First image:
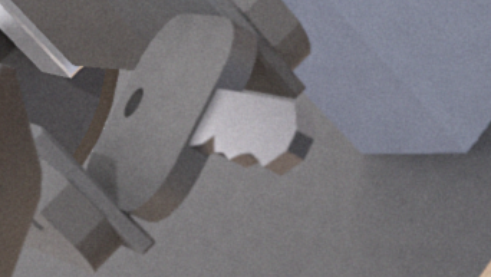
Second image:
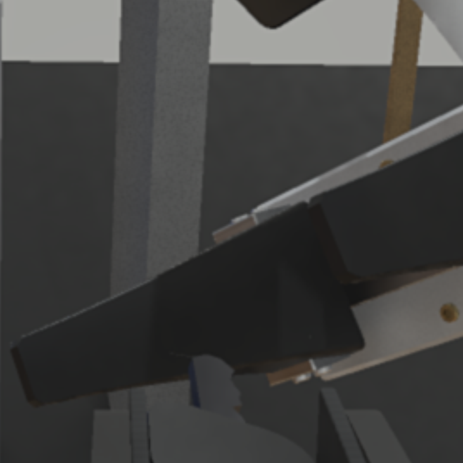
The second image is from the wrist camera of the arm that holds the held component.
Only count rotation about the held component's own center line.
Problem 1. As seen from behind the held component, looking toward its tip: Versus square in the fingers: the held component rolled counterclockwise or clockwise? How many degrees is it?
18.8° clockwise
